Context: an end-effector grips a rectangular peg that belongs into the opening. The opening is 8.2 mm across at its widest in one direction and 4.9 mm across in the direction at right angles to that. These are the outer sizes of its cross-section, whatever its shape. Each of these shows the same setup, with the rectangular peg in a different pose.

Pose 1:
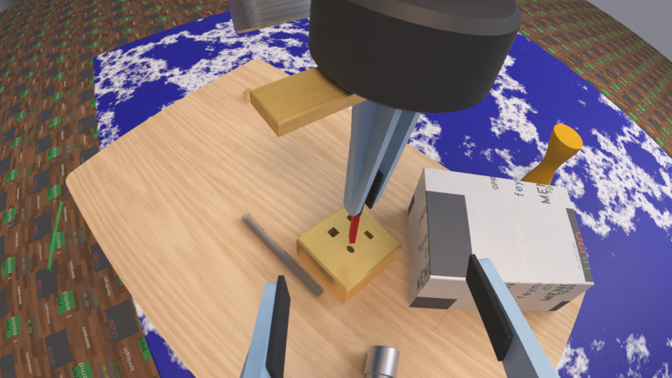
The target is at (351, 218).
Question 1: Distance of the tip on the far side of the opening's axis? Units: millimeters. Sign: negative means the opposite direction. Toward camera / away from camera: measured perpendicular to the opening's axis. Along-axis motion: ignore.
-34.1

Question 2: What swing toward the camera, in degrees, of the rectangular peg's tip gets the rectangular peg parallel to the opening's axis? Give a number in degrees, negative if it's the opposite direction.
0

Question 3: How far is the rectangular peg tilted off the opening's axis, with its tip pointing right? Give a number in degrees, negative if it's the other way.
0
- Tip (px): (351, 239)
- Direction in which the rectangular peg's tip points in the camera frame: [-0.05, 0.61, 0.79]

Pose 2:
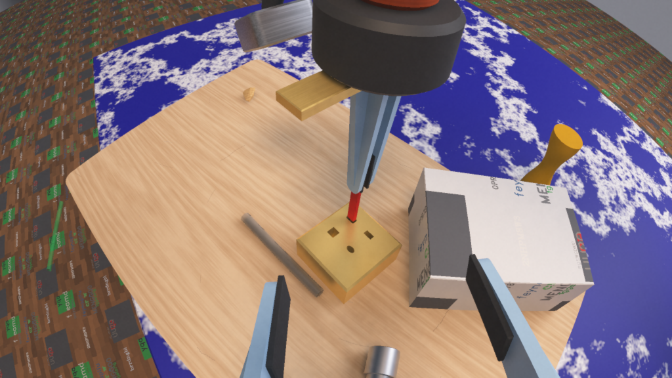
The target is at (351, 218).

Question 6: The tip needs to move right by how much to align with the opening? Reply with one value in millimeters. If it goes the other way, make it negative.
0.0

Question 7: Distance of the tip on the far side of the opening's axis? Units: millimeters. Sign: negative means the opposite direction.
0.0

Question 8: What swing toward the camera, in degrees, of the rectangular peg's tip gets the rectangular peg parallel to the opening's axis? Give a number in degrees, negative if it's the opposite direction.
0

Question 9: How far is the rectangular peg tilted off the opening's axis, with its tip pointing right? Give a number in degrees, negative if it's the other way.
0
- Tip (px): (351, 217)
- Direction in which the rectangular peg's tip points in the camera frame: [-0.06, 0.61, 0.79]

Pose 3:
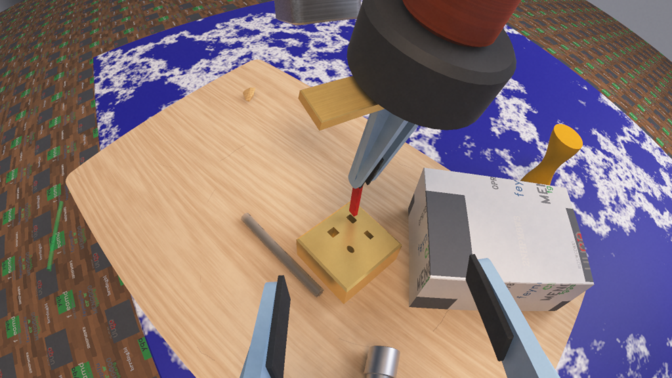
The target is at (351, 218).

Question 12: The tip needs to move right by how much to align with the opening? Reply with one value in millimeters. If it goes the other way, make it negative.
-0.4

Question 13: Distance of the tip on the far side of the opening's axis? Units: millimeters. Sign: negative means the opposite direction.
+2.1

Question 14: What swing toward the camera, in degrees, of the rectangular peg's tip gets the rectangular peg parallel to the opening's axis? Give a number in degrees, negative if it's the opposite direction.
0

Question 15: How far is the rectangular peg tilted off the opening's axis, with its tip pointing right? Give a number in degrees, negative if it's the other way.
0
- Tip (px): (353, 212)
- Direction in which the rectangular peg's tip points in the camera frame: [-0.06, 0.61, 0.79]

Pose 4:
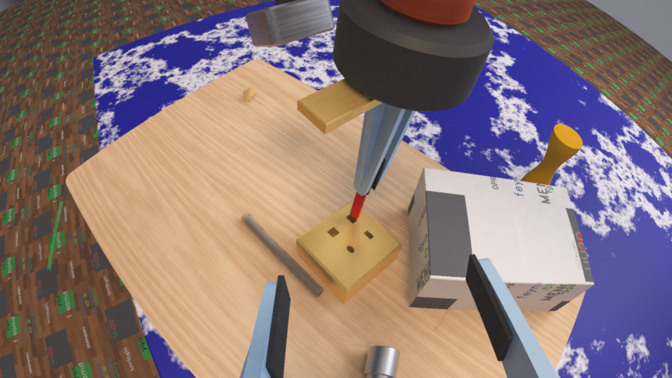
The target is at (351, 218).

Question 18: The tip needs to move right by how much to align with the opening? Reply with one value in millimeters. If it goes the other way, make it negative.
-1.7

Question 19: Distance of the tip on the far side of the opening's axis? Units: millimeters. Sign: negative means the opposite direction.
+2.0

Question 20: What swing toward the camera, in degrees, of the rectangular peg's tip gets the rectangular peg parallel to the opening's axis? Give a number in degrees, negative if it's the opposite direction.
+3

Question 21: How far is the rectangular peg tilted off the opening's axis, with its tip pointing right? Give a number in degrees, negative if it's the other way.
-4
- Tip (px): (354, 215)
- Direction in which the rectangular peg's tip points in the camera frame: [-0.12, 0.56, 0.82]

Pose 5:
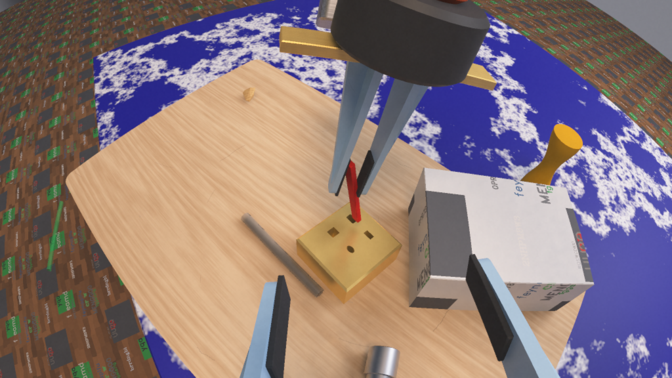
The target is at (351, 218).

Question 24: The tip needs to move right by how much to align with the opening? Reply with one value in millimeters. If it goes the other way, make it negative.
-4.0

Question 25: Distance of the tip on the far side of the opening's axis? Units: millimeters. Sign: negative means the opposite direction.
-4.9

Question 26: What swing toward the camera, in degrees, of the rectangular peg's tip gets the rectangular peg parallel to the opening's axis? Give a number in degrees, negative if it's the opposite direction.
+7

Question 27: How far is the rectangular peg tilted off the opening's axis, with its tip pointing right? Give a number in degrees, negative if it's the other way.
+9
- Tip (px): (356, 218)
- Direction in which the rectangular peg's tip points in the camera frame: [0.11, 0.54, 0.84]
